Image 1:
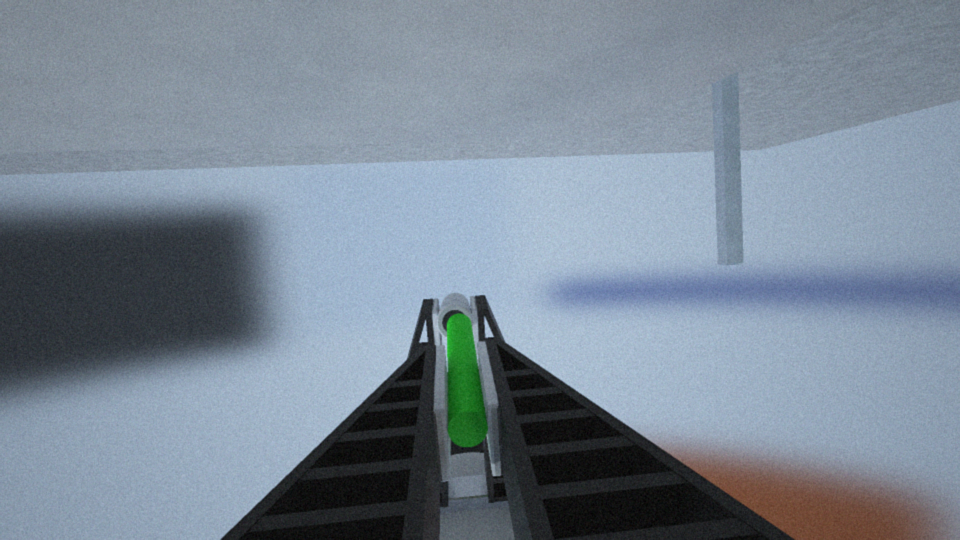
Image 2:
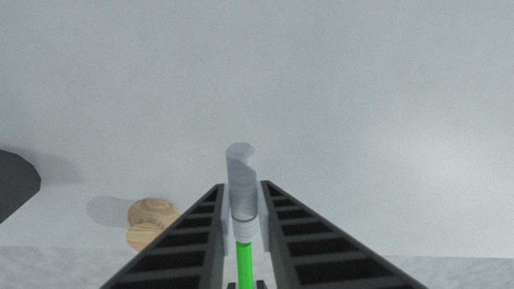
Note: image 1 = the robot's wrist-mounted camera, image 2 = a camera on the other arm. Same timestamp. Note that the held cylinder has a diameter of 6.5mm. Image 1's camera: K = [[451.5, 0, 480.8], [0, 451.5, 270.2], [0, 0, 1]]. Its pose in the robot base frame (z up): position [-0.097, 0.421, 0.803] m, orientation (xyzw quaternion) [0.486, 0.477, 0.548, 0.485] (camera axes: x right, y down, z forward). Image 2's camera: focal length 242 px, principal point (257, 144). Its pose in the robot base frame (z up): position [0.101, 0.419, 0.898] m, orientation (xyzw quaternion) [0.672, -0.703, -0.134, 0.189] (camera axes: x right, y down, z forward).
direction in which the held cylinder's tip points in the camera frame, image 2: [-0.03, -0.96, -0.29]
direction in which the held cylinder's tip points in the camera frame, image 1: [-0.08, -0.23, 0.97]
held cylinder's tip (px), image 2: (243, 242)
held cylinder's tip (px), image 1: (459, 325)
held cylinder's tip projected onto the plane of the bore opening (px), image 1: (459, 322)
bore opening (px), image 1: (454, 322)
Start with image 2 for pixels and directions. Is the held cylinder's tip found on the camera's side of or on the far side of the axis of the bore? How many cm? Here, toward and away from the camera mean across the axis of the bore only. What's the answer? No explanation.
0.01 cm to the camera's side
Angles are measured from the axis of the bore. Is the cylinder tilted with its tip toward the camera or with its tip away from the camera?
It's tilted 12° with its tip away from the camera.
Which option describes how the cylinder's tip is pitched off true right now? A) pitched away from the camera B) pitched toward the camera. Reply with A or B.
A
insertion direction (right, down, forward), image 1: [-0.05, -0.03, 1.00]
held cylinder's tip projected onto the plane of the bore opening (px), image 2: (242, 233)
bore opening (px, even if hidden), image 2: (245, 233)
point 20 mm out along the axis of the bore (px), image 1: (454, 335)
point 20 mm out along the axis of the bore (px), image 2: (247, 265)
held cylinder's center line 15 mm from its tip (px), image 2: (245, 271)
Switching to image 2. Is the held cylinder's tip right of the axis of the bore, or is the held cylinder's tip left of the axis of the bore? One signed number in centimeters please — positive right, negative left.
-0.12
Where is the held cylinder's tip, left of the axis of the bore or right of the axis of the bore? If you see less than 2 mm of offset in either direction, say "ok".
ok
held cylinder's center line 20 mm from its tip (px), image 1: (461, 357)
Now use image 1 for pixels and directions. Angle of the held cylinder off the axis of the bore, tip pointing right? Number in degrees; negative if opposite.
-1
